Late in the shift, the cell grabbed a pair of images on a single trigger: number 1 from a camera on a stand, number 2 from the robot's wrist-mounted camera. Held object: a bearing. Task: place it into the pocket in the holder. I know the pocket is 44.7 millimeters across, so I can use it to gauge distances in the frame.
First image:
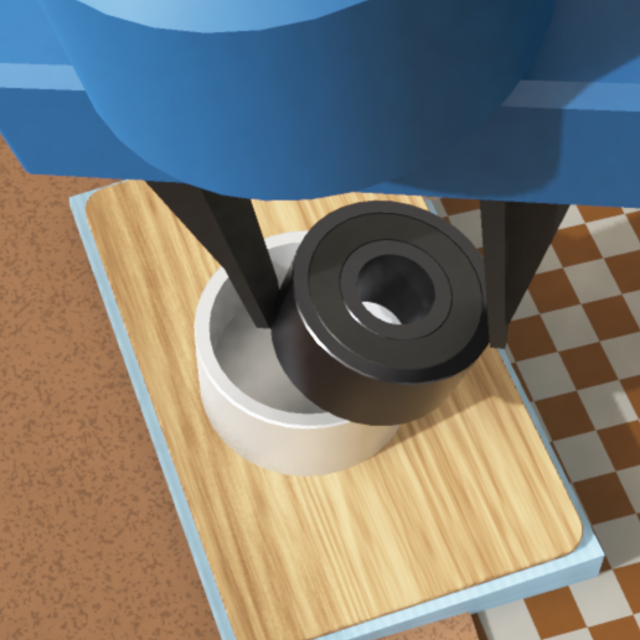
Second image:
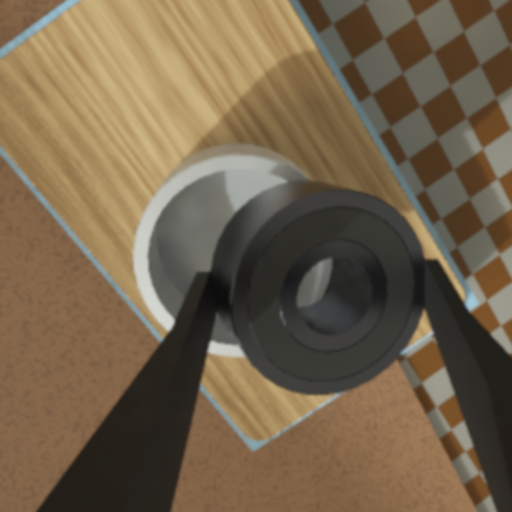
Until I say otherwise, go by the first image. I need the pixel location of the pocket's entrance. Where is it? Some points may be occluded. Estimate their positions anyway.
(307, 325)
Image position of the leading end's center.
(368, 335)
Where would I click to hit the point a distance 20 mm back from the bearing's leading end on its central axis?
(395, 290)
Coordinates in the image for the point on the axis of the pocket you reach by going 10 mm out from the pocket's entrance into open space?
(308, 303)
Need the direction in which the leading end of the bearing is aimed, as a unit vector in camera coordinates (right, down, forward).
[-0.14, 0.41, 0.90]
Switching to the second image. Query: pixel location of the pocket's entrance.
(241, 261)
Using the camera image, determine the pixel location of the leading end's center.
(302, 273)
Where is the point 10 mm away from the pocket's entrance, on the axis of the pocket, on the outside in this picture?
(243, 273)
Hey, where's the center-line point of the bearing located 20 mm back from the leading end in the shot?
(334, 296)
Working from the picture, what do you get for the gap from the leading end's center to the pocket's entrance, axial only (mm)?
5.0 mm
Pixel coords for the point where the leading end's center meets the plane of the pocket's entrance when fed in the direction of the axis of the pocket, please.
(299, 267)
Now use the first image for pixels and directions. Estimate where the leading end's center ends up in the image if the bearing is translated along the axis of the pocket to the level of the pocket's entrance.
(367, 346)
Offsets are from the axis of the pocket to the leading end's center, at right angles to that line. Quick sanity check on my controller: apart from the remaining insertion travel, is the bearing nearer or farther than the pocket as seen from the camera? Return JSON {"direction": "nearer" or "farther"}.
{"direction": "nearer"}
